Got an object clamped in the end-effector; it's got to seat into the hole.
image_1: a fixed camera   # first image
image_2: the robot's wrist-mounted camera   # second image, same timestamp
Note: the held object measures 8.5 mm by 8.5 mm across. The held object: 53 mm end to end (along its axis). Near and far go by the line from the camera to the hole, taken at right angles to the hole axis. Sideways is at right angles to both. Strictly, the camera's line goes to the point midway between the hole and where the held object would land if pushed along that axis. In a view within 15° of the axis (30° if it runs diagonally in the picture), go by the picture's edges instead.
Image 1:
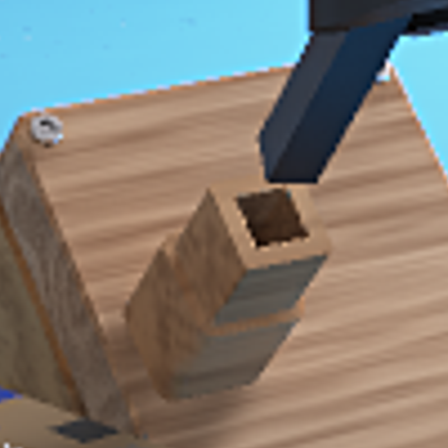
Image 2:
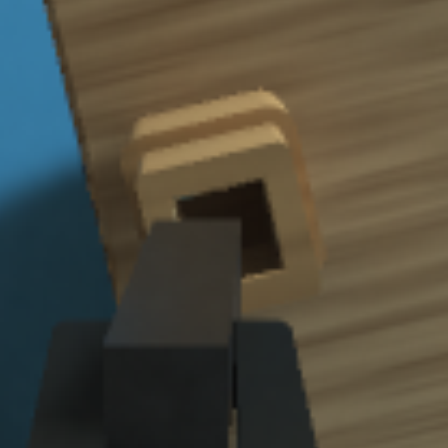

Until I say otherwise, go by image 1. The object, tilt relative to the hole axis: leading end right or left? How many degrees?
2° right
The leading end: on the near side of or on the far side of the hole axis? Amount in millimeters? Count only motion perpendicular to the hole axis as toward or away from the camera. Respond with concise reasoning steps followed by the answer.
Leading end at (287, 159), hole at (271, 217)
Gap along the axis ≈ 17.5 mm
Pushed straight in, it lands at (251, 216)
Its miss has a component of 10.0 px to the near side
Scale that way ≈ 4.86 px/mm
Offset = 10.0 / 4.86 = 2.1 mm
So: 2.1 mm to the near side
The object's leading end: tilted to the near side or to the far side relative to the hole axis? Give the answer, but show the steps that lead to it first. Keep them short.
If it were straight, the object would be seen about 39° from end-on
It's seen about 36° from end-on
Its rear end leans 39 - 36 = 3° to the near side, so its leading end points to the far side
So: Far side
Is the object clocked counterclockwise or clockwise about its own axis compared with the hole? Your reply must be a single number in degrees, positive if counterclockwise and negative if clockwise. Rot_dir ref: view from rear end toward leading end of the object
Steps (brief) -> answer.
Across its leading end, its midline runs from (261, 159) to (312, 159)
Matched to the hole, that would run from (263, 165) to (310, 154)
So it's rolled about 13° clockwise
So: -13
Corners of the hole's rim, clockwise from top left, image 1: (235, 197), (286, 187), (308, 236), (257, 247)
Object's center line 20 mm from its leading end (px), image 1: (324, 91)
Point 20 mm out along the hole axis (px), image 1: (313, 152)
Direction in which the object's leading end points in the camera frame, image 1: [-0.18, 0.49, 0.85]
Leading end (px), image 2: (197, 263)
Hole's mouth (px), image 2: (228, 235)
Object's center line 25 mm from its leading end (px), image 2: (185, 319)
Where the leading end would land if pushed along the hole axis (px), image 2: (195, 234)
